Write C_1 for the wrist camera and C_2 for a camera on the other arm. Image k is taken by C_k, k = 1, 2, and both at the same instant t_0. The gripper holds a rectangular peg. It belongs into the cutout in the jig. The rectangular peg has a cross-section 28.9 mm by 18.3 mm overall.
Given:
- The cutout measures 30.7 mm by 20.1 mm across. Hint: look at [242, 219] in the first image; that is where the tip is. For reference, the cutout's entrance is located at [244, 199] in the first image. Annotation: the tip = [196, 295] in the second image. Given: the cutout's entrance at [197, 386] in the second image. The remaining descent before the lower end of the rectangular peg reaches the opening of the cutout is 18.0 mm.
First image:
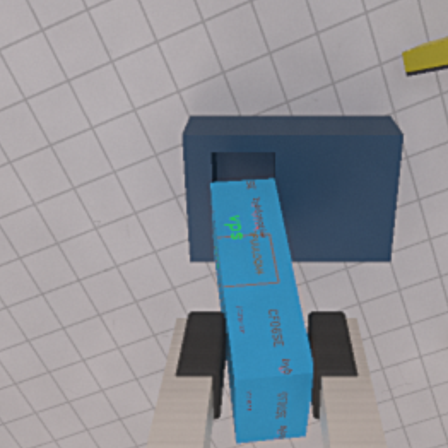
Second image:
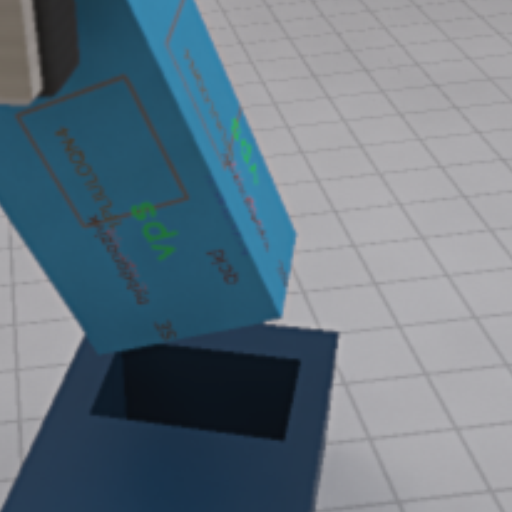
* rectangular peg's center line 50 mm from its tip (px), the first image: [263, 350]
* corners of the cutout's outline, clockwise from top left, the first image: [211, 151], [275, 151], [274, 243], [214, 243]
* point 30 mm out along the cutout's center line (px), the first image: [241, 233]
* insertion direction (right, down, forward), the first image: [0.00, -0.52, 0.85]
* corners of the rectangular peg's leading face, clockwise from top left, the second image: [125, 275], [296, 234], [282, 318], [98, 355]
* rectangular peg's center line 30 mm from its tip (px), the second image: [105, 129]
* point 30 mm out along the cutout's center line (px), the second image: [196, 224]
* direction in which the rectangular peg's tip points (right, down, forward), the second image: [0.47, 0.65, 0.60]
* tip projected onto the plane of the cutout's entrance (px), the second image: [196, 387]
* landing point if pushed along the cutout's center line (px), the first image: [244, 199]
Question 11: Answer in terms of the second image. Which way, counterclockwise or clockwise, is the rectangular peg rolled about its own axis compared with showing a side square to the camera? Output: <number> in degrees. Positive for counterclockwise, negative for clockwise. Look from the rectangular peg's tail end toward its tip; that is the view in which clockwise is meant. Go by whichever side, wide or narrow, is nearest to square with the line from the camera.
-28
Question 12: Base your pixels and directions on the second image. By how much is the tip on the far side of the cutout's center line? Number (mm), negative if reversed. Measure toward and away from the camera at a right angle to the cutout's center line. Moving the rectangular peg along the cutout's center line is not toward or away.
0
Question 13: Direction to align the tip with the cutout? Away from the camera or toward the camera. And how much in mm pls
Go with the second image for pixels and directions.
0 mm
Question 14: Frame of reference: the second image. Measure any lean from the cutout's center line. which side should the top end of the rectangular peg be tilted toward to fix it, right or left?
right
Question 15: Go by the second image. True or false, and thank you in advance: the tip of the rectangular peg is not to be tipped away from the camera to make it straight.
True
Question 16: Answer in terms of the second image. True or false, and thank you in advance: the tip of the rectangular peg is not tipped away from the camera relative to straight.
False
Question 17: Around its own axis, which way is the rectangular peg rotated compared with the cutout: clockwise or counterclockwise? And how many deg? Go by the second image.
0°
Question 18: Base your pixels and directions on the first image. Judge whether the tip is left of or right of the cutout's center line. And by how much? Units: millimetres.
0 mm
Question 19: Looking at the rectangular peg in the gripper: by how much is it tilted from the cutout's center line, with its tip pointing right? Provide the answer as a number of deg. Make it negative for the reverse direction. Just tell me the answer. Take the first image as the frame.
-9
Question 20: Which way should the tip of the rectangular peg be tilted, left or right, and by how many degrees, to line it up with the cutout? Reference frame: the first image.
Right, 9 degrees
